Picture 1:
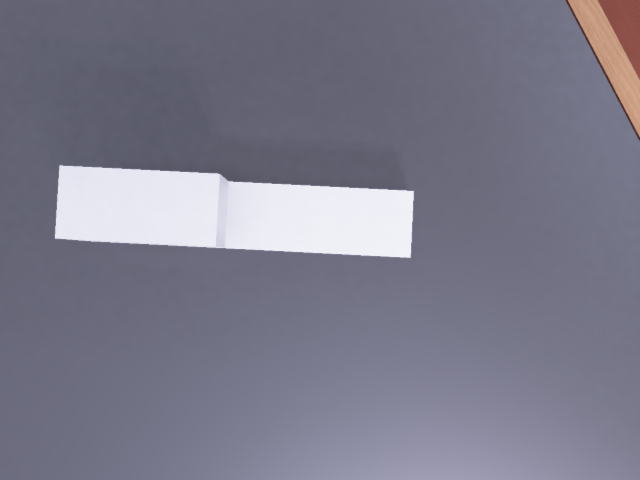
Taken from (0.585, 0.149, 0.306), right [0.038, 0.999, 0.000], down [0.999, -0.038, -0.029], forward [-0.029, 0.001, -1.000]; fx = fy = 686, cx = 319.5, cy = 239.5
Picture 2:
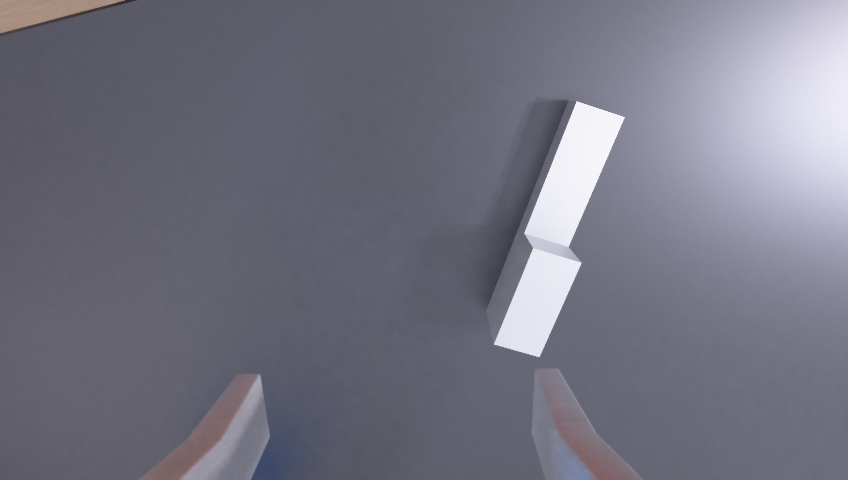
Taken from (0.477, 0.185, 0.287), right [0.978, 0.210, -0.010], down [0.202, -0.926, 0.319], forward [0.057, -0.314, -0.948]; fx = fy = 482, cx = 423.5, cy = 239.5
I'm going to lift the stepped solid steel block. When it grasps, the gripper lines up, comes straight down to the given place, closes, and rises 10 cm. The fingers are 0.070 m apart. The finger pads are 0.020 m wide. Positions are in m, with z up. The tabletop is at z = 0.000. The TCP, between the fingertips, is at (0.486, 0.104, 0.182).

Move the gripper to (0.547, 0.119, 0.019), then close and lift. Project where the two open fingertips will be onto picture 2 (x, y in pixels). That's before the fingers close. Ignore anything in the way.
(462, 223) and (583, 221)

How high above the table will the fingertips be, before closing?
0.019 m

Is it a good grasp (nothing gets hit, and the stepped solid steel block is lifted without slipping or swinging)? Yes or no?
No

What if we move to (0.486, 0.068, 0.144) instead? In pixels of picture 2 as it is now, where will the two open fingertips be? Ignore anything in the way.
(287, 421) and (482, 418)
